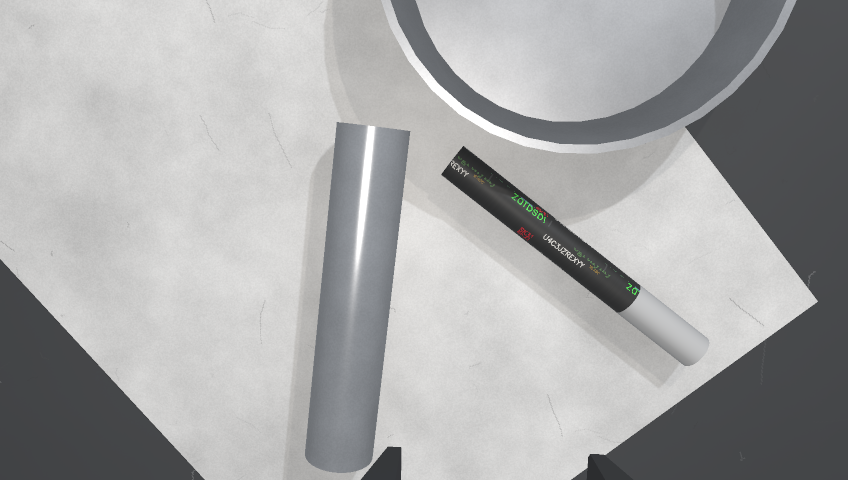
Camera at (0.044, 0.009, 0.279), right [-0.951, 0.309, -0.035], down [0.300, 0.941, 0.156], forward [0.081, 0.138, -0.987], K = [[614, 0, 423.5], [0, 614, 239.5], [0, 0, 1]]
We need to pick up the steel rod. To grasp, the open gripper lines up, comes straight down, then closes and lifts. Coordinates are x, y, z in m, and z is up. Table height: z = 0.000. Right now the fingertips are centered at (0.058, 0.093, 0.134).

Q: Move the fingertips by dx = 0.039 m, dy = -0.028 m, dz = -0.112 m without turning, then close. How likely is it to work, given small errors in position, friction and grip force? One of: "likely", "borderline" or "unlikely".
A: unlikely

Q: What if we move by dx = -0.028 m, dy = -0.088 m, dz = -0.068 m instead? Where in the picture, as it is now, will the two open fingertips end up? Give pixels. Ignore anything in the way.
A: (411, 118) and (549, 120)
